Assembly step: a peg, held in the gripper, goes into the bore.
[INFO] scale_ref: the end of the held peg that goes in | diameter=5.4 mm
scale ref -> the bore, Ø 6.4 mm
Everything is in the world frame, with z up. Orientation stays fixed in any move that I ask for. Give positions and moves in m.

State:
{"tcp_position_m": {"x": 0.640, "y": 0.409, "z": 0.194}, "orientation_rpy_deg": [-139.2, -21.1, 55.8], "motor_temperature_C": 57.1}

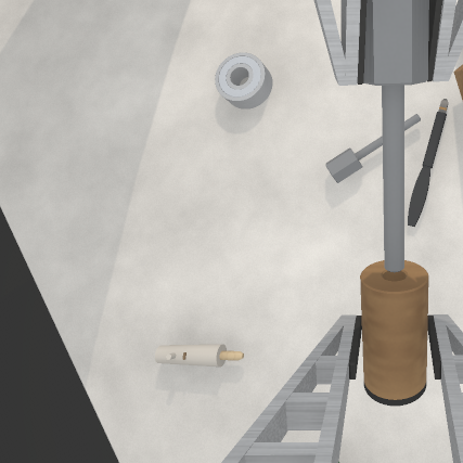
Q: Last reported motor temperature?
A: 57.1 C
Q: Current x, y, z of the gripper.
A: {"x": 0.640, "y": 0.409, "z": 0.194}
